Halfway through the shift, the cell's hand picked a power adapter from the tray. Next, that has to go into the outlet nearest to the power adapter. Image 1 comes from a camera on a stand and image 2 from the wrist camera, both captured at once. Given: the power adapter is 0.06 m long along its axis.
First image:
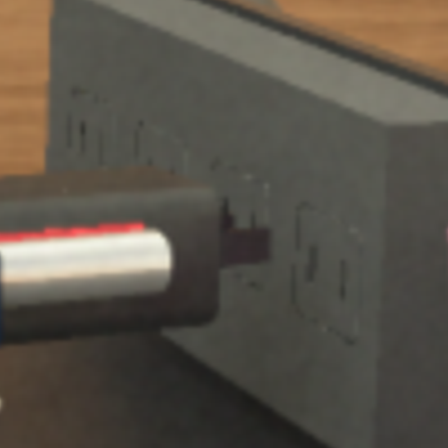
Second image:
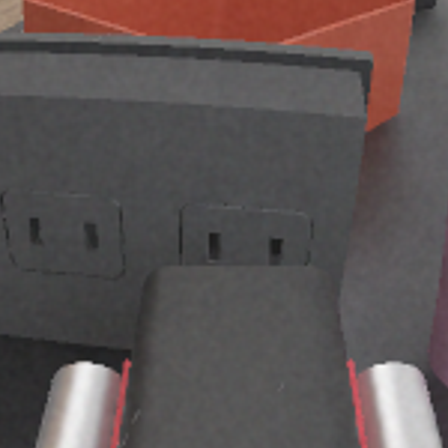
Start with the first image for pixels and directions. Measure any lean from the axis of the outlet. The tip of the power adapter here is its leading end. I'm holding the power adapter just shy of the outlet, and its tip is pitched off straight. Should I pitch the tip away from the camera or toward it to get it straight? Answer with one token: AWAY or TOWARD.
TOWARD
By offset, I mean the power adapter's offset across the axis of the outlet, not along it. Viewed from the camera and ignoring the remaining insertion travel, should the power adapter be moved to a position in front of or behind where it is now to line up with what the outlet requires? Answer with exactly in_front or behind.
behind
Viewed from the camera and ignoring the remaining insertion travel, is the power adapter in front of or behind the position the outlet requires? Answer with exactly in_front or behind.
in_front
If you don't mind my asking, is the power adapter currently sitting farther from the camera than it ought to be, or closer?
closer
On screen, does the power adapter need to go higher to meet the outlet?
No
